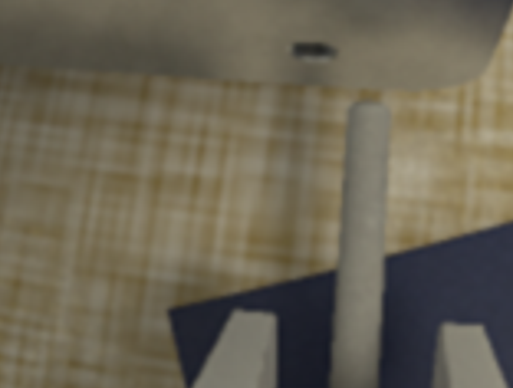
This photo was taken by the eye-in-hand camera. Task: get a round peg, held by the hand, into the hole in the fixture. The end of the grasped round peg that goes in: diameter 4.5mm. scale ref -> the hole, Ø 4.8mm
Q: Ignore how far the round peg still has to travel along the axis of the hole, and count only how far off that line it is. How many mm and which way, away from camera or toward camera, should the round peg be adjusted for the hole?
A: 1.9 mm toward the camera.
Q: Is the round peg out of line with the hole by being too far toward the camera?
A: No
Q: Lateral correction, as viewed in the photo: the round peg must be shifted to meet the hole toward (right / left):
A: Left
